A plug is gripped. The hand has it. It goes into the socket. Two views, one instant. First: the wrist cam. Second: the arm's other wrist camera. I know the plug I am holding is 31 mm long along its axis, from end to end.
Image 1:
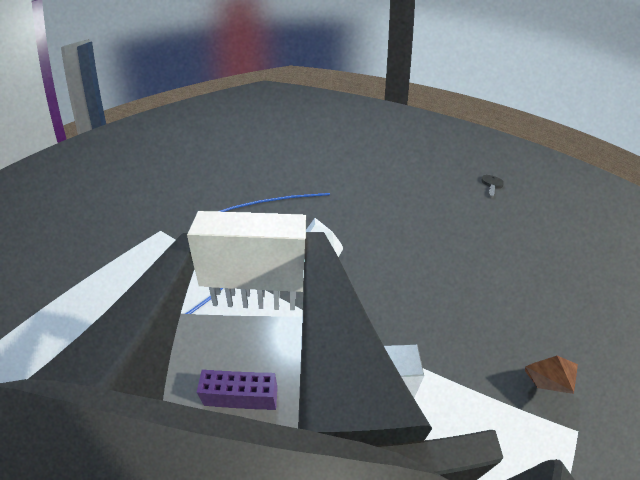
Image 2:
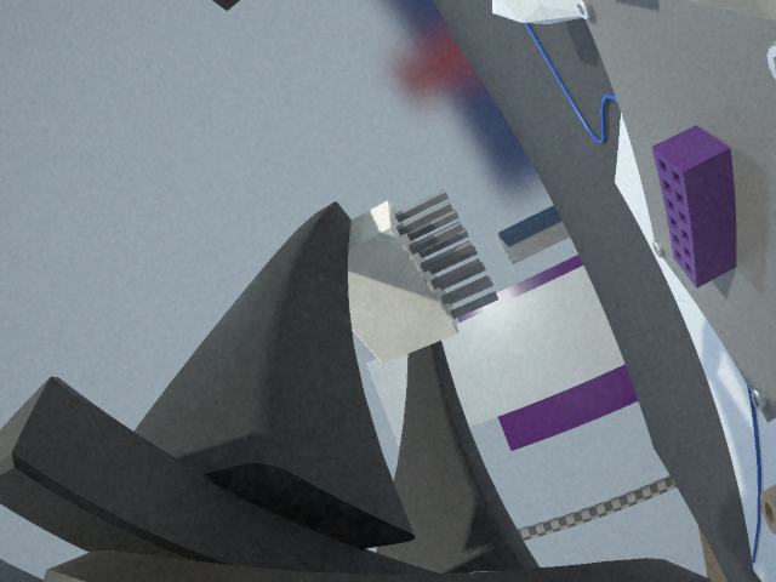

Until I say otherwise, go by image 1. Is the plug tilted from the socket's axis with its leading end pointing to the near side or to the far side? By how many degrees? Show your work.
Leading end at (254, 301)
30 mm back along its center line: (247, 227)
If it were straight, that would be at (242, 224)
The difference has a component of 3.5 px to the near side
At about 1.99 px/mm, that's 3.5 / 1.99 = 1.8 mm
Its tail end leans asin(1.8 / 30) = 3° that way, so its leading end points to the far side
Answer: 3° to the far side
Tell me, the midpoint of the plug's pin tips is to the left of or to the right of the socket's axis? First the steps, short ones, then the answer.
Leading end at (254, 301), socket at (235, 383)
Gap along the axis ≈ 43.1 mm
Pushed straight in, it lands at (267, 371)
Its miss has a component of 33.8 px right
Scale that way ≈ 2.38 px/mm
Offset = 33.8 / 2.38 = 14.2 mm
Answer: Right
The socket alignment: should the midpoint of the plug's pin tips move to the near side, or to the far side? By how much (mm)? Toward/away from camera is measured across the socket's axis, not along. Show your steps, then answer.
Image 1: leading end at (254, 301), socket at (235, 383)
Image 2: leading end at (473, 247), socket at (678, 221)
Let g be the gap along the axis, d the offset away from image 1's camera, and s the offset to the right in image 1
s ≈ 14.2 mm
In image 1 it looks 23.7 mm out along the axis: 0.54 g + 0.84 d - 0.07 s = 23.7
In image 2 it looks 39.2 mm out along the axis: 0.94 g + 0.3 d - 0.14 s = 39.2
Solving: g = 43.3 mm, d = 1.5 mm
Answer: 1.5 mm to the near side
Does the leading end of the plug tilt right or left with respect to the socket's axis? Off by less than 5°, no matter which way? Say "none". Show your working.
Leading end at (254, 301)
30 mm back along its center line: (247, 227)
If it were straight, that would be at (242, 224)
The difference has a component of 4.5 px right
At about 3.61 px/mm, that's 4.5 / 3.61 = 1.2 mm
Its tail end leans asin(1.2 / 30) = 2° that way, so its leading end points left
Answer: none
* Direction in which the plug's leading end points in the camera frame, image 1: [-0.07, 0.78, 0.62]
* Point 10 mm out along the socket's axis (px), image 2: (640, 240)
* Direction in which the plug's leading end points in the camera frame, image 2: [0.87, -0.40, -0.28]
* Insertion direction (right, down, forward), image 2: [0.84, -0.41, -0.35]
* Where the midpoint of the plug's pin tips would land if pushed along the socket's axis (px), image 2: (653, 158)
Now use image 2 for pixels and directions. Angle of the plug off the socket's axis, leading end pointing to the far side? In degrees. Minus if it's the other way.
4
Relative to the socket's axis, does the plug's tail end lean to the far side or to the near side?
Near side
